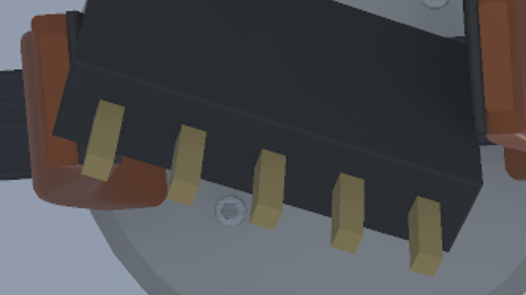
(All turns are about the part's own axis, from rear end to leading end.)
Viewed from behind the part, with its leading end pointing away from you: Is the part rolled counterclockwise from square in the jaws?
Yes
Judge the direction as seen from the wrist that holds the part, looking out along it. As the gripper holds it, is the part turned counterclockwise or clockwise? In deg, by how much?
Counterclockwise, 25°
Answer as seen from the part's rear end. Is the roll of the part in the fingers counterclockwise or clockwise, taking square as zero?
Counterclockwise
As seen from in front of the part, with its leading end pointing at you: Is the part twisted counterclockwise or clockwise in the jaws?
Clockwise
